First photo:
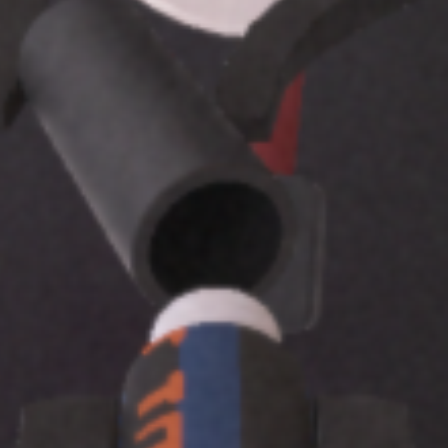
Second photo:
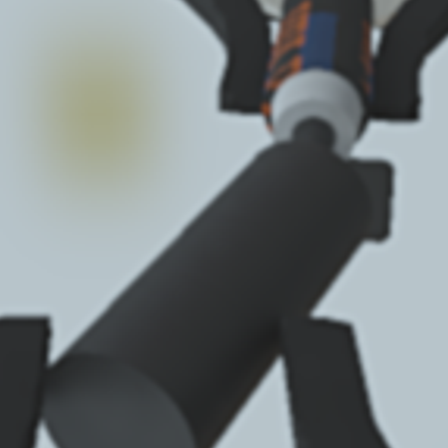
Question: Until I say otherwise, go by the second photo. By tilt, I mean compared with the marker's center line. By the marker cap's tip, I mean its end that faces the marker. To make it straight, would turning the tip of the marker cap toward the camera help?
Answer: No
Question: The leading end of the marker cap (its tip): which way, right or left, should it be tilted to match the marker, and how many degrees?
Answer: Left, 19°
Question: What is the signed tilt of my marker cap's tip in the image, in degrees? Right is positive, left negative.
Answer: 19°
